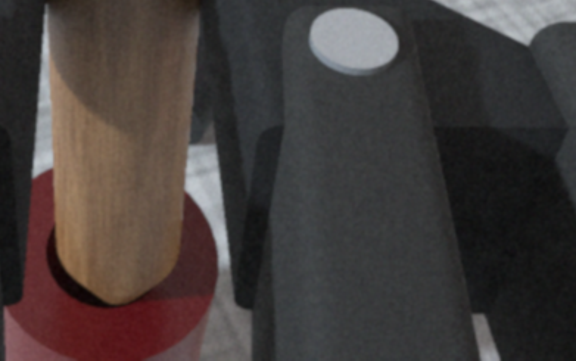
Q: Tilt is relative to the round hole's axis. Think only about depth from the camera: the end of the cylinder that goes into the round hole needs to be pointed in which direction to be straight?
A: Away from the camera

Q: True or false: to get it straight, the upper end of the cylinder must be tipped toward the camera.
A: True

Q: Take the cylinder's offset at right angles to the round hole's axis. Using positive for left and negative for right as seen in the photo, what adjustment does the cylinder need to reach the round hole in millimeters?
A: +1.7 mm

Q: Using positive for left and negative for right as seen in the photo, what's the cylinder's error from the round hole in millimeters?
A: -1.7 mm

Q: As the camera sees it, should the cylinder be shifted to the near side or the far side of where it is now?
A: the far side

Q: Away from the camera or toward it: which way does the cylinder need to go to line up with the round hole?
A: away

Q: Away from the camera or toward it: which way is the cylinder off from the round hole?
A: toward

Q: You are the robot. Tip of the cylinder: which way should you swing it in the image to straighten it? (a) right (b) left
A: b
